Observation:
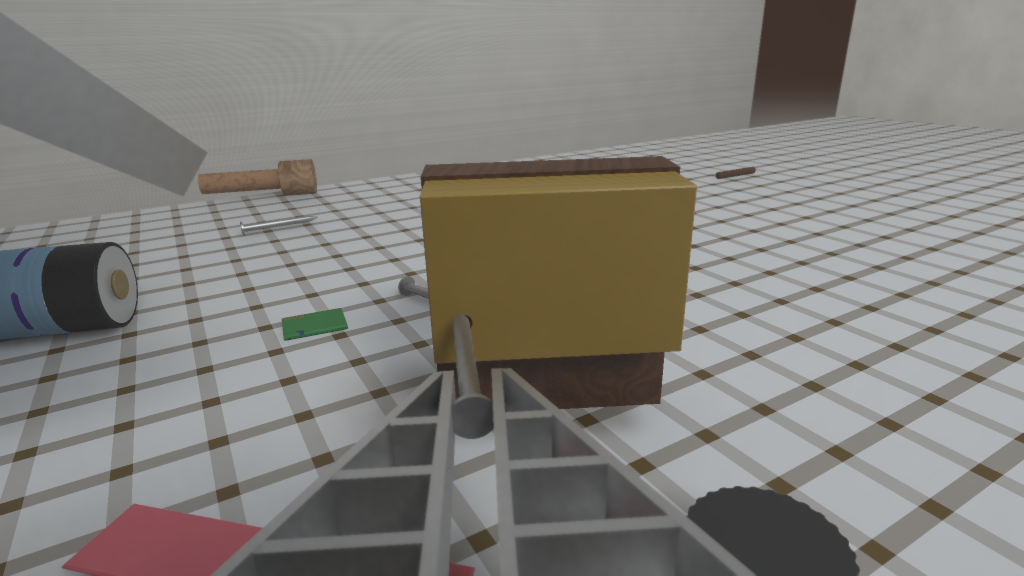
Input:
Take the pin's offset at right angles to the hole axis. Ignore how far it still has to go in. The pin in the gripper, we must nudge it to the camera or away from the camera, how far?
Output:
Away from the camera, 3.4 mm.

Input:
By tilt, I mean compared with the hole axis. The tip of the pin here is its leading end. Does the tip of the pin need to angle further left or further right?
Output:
Further right

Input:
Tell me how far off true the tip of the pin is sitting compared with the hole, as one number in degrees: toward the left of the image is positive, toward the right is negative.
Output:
4.6°

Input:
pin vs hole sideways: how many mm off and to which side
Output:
1.1 mm, left

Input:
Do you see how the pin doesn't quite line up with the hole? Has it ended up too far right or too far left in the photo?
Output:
It's ended up too far left.

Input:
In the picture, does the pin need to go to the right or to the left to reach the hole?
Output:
It needs to go to the right.
